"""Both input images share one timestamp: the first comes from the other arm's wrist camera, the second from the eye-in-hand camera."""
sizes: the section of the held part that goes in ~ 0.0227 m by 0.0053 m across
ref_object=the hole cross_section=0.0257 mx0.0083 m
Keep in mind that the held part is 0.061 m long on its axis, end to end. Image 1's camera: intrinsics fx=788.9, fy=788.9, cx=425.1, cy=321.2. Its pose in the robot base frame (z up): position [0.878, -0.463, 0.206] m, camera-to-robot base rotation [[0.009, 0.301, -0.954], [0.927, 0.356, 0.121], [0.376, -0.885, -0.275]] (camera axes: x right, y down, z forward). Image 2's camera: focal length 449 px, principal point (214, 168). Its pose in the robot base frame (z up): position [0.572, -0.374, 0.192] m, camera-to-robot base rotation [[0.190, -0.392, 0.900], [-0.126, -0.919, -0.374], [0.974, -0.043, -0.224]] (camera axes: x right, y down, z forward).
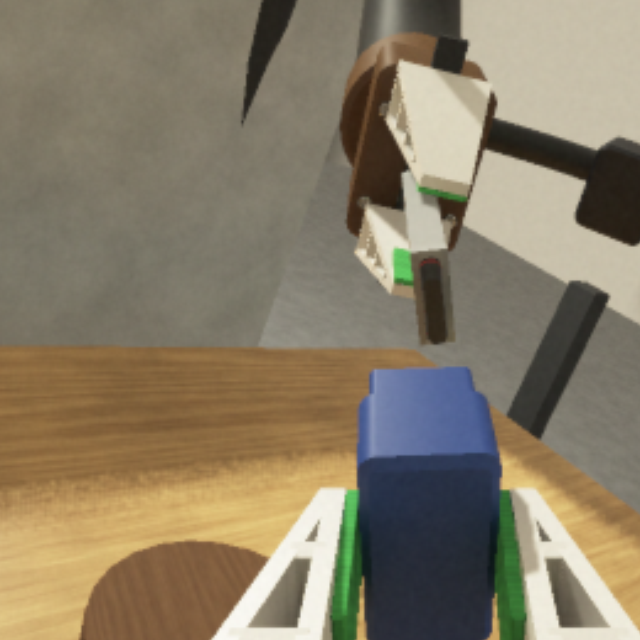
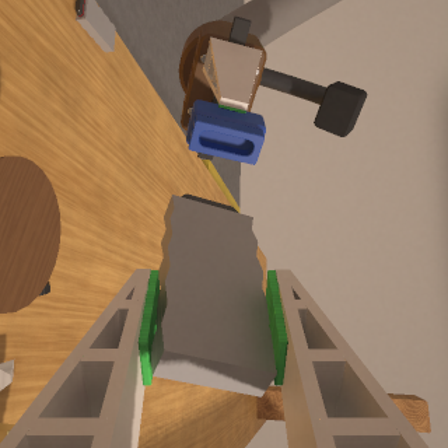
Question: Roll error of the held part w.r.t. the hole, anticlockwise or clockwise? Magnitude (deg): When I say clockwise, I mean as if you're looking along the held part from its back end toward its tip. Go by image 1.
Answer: 5° clockwise

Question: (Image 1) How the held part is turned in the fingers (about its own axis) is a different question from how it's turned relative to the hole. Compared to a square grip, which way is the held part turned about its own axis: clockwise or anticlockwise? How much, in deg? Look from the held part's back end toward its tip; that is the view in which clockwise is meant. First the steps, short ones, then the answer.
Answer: Across its tip, its midline runs from (426, 313) to (444, 311)
Square in the fingers, that would run from (426, 310) to (443, 314)
So it's rolled about 20° clockwise
Final answer: 20° clockwise

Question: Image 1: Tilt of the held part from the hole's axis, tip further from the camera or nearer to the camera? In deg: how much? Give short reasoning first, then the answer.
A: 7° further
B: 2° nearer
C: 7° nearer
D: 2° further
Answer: Tip at (435, 312)
50 mm back along its center line: (422, 224)
If it were straight, that would be at (423, 230)
The difference has a component of 6.0 px nearer to the camera
At about 3.17 px/mm, that's 6.0 / 3.17 = 1.9 mm
Its back end leans asin(1.9 / 50) = 2° that way, so its tip points further from the camera
Final answer: D

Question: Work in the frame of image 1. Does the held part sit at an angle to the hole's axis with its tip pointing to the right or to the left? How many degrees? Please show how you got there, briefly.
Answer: Tip at (435, 312)
50 mm back along its center line: (422, 224)
If it were straight, that would be at (423, 230)
The difference has a component of 0.3 px to the left
At about 3.42 px/mm, that's 0.3 / 3.42 = 0.1 mm
Its back end leans asin(0.1 / 50) = 0° that way
Final answer: 0°

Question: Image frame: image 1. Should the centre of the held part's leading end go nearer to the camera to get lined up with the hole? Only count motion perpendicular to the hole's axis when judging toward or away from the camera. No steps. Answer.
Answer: Yes

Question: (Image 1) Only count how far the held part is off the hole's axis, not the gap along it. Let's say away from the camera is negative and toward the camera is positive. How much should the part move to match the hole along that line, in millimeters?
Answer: +10.3 mm
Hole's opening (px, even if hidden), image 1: (420, 452)
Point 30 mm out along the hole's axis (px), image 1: (412, 354)
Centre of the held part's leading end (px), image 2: (208, 205)
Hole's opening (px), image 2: (226, 143)
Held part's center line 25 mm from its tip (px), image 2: (210, 256)
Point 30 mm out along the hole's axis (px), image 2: (228, 176)
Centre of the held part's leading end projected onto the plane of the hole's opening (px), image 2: (209, 125)
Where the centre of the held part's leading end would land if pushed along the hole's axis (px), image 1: (461, 496)

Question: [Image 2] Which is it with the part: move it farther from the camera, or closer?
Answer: Move it farther from the camera, 9.1 mm.
